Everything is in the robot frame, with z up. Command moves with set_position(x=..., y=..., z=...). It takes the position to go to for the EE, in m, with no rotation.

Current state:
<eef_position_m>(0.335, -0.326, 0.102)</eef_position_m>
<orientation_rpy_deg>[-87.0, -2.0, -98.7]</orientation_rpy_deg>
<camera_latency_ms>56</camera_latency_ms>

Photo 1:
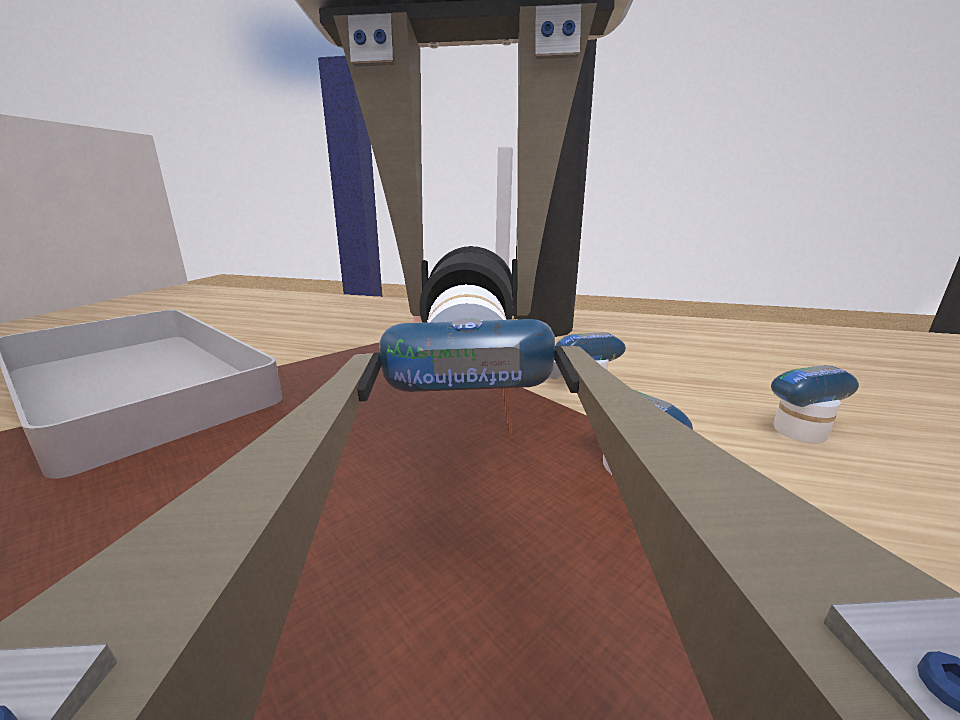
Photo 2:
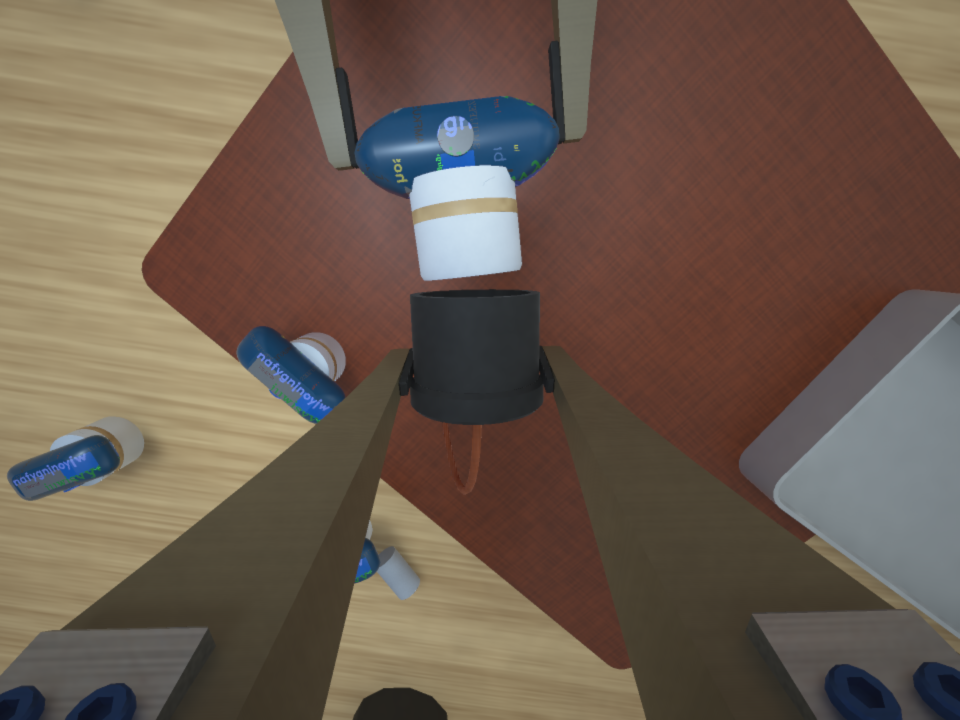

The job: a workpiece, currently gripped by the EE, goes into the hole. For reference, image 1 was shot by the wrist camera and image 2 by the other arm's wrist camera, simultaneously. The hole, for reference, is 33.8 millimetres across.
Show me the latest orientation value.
[-87.0, -2.0, -98.7]

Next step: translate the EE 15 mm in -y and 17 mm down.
set_position(x=0.335, y=-0.341, z=0.085)
